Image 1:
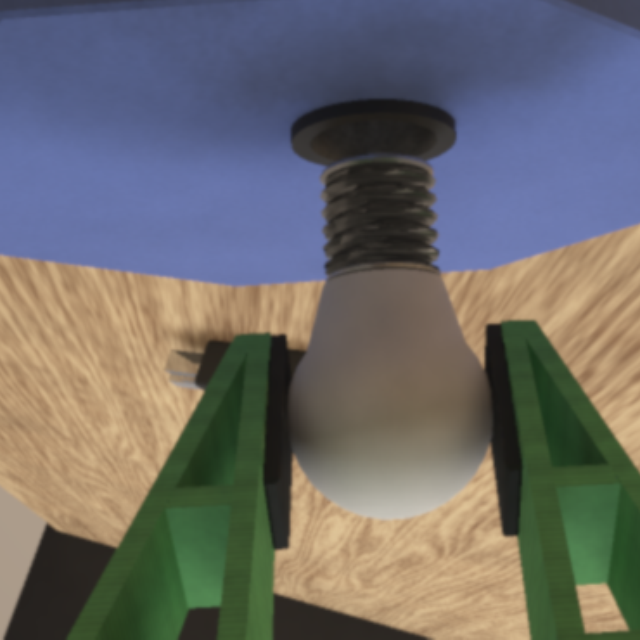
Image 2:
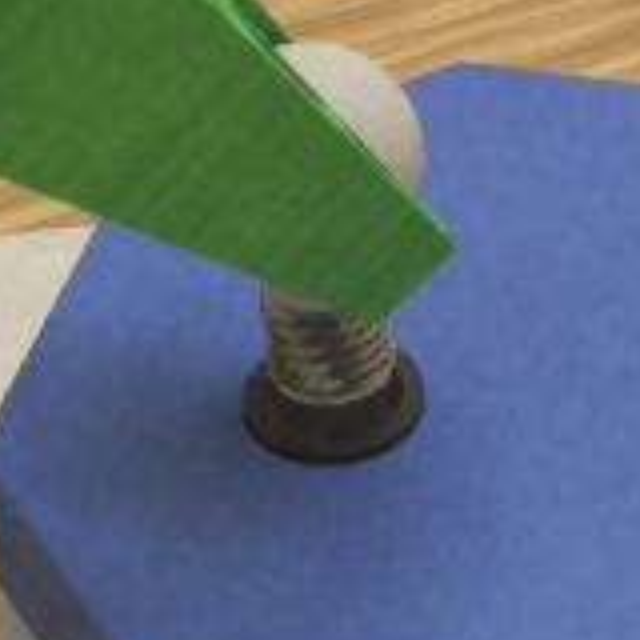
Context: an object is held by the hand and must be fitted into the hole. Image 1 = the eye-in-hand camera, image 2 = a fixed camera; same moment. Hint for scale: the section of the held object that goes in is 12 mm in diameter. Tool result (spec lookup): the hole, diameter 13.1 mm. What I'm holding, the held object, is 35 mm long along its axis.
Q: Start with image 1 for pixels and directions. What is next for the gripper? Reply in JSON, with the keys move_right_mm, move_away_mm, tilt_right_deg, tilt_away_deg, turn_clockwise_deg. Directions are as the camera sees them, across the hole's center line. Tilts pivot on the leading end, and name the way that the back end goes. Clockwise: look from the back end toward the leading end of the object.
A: {"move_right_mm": -0.2, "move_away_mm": -0.2, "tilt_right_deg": 0, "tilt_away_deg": 0, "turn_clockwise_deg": 0}
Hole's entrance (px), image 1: (374, 143)
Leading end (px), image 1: (377, 170)
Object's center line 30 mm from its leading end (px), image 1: (393, 467)
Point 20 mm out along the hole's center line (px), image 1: (383, 334)
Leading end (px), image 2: (331, 367)
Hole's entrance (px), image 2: (333, 392)
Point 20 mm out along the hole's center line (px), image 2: (317, 226)
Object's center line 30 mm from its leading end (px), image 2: (305, 109)
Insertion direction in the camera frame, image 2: [0.03, 0.75, 0.66]
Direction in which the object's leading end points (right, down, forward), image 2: [0.04, 0.75, 0.66]
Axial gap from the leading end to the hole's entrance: 3 mm
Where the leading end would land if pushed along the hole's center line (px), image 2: (334, 391)
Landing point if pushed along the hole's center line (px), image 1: (375, 143)
